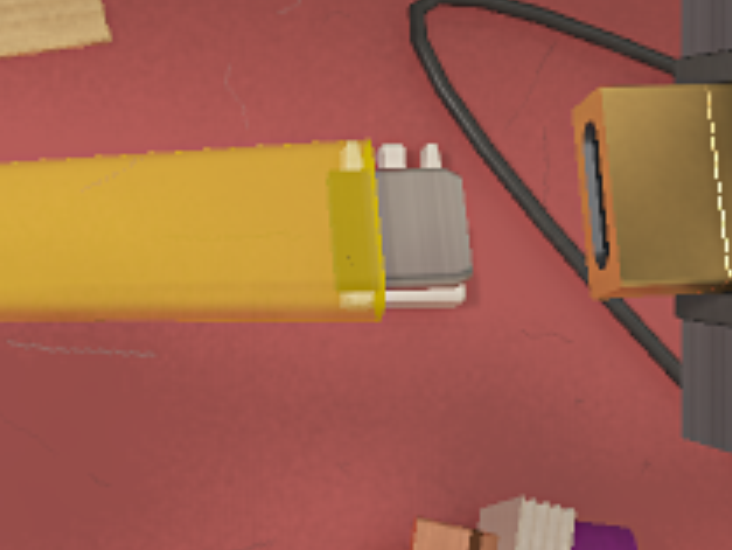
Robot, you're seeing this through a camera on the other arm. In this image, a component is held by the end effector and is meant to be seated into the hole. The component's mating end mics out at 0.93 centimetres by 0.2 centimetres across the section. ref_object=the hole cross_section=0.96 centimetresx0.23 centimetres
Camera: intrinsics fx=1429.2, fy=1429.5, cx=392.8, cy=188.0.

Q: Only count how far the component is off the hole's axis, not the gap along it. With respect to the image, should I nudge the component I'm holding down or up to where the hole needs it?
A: up
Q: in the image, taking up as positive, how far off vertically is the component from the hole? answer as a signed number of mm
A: -1.9 mm
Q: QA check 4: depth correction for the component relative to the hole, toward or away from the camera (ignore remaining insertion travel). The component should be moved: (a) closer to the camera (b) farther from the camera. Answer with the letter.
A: a
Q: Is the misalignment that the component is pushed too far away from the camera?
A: Yes
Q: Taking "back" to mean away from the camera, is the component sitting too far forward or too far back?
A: too far back
